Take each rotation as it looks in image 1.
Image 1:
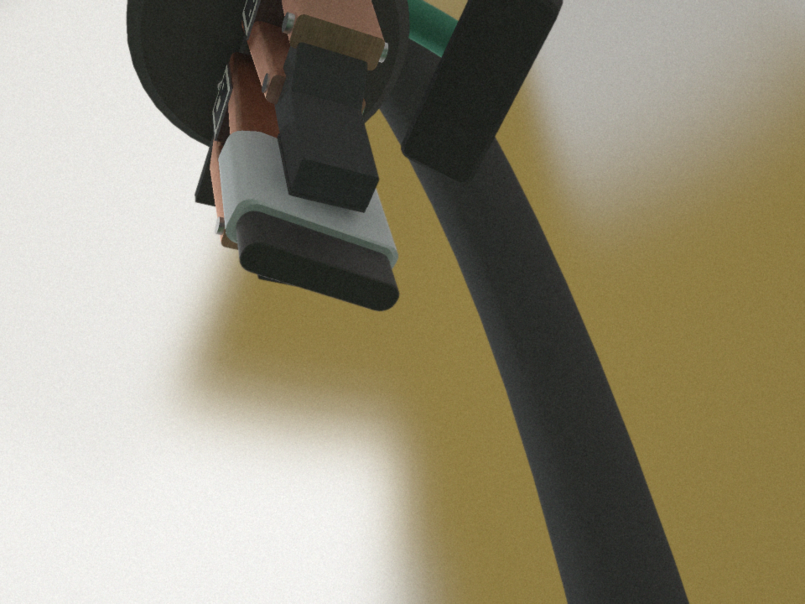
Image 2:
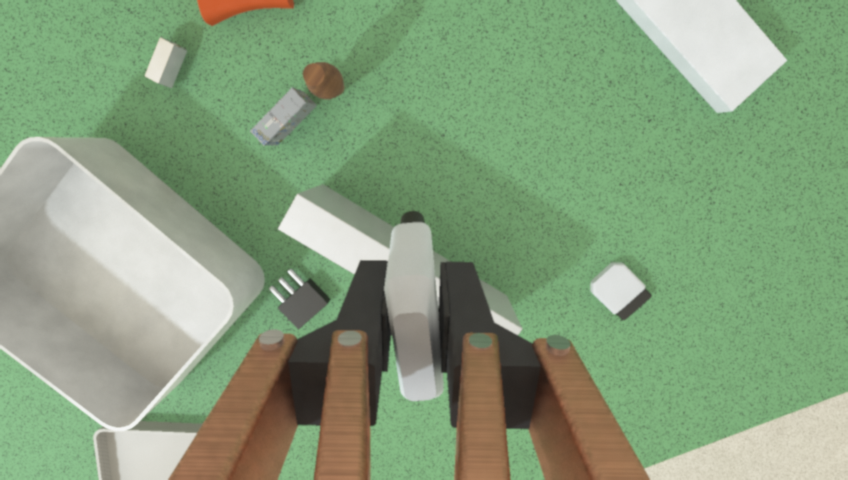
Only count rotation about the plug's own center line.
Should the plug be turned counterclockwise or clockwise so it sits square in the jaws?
Counterclockwise
